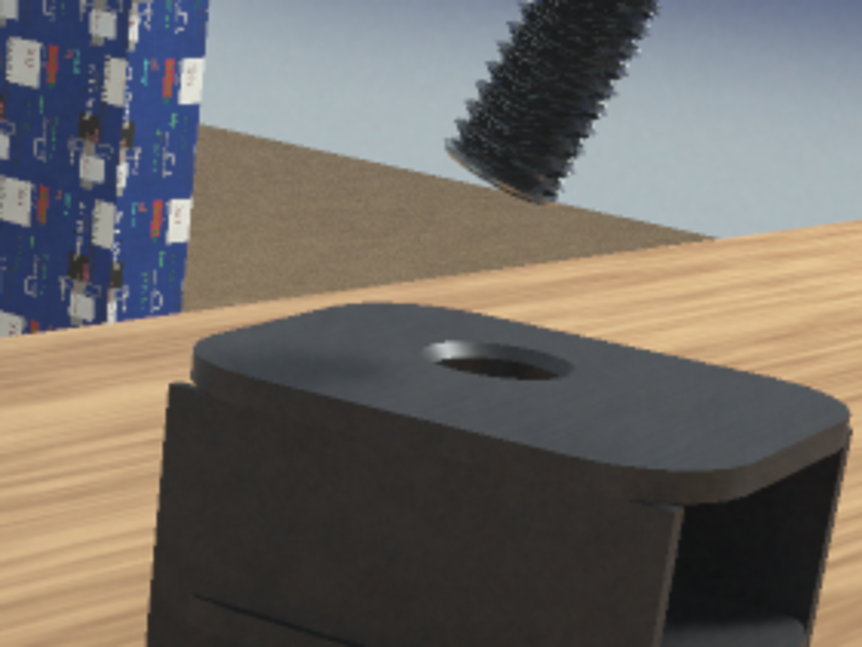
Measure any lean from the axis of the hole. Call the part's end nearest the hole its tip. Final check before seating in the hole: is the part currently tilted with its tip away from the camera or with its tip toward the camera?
It is tilted with its tip 2.4° away from the camera.

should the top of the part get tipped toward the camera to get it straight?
no

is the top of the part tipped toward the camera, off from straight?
yes

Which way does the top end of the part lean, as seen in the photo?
Right

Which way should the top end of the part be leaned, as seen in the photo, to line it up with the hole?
Left

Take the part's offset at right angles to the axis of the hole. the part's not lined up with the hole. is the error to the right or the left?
to the left
